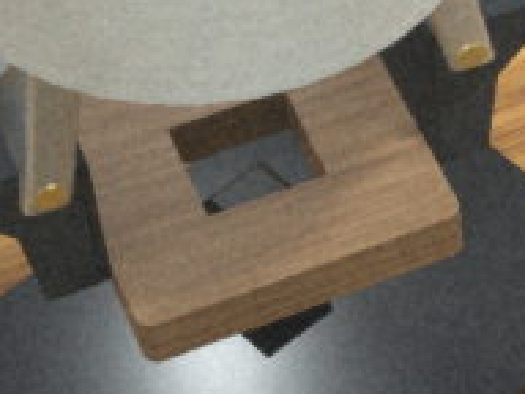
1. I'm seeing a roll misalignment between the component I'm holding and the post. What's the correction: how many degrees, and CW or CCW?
20° CCW
